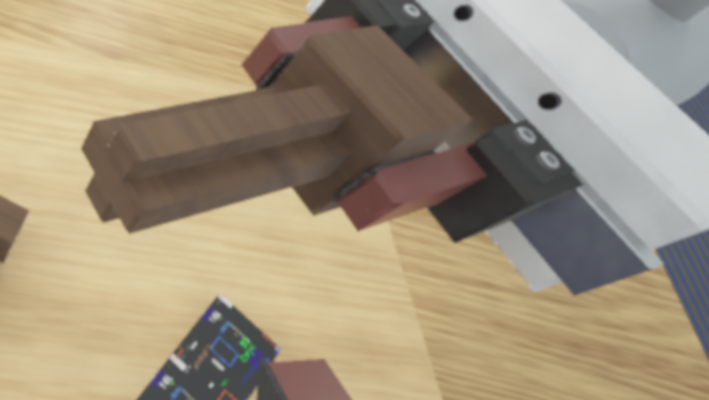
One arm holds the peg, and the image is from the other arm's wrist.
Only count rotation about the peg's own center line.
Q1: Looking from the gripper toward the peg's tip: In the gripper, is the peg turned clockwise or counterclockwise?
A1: Clockwise

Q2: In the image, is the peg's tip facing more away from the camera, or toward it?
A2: Toward
